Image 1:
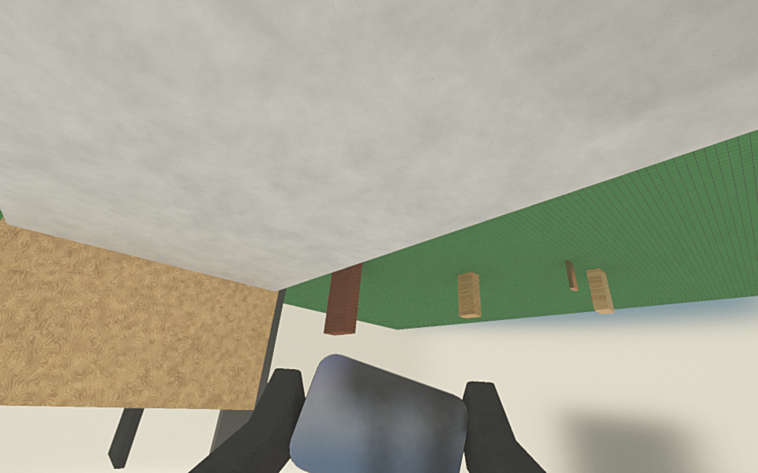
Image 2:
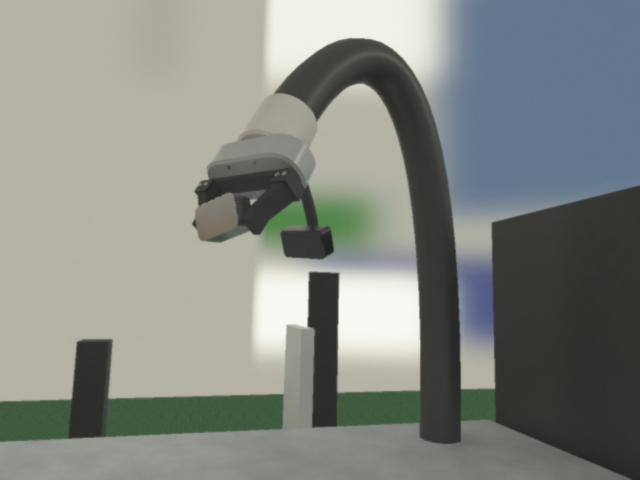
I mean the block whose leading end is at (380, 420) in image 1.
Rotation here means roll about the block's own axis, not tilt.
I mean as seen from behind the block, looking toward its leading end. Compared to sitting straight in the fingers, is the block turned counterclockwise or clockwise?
Clockwise

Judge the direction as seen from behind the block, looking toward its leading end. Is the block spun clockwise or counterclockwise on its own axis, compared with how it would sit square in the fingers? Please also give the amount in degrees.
15° clockwise

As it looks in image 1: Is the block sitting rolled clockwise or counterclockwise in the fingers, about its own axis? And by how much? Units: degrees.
15° clockwise
